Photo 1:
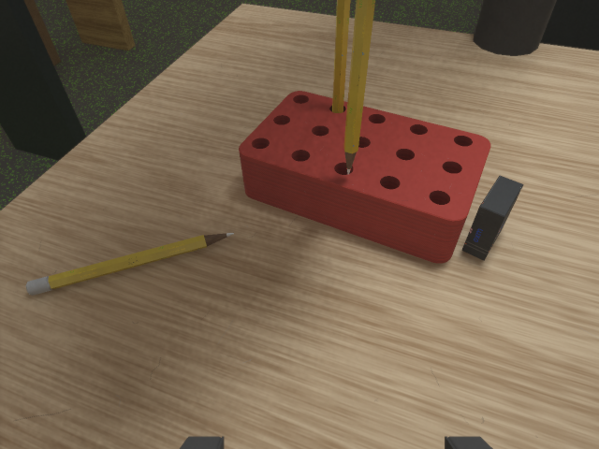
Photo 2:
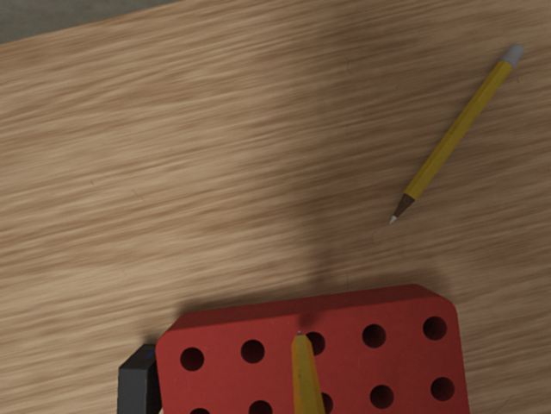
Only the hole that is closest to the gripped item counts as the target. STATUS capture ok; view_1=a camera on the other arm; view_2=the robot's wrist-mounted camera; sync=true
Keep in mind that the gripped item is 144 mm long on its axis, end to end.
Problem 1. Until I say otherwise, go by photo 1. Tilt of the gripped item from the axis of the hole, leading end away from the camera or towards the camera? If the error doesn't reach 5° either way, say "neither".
neither

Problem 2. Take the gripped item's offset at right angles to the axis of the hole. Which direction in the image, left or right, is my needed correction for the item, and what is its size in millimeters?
Left, 4 mm

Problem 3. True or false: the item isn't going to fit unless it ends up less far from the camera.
False
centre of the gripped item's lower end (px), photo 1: (348, 173)
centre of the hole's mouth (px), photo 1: (343, 168)
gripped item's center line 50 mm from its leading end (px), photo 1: (354, 112)
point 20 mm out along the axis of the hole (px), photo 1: (345, 146)
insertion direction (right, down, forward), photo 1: [0.02, 0.68, 0.74]
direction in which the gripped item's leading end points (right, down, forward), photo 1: [0.01, 0.68, 0.74]
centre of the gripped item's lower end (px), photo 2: (299, 332)
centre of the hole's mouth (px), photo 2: (313, 343)
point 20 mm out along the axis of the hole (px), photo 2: (316, 355)
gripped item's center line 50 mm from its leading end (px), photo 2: (303, 363)
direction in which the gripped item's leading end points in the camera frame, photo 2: [0.01, -0.01, 1.00]
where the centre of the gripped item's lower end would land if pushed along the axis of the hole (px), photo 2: (299, 329)
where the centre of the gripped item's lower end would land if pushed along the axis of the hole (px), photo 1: (348, 178)

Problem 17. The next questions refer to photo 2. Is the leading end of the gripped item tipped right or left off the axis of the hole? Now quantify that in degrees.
right, 0.6°
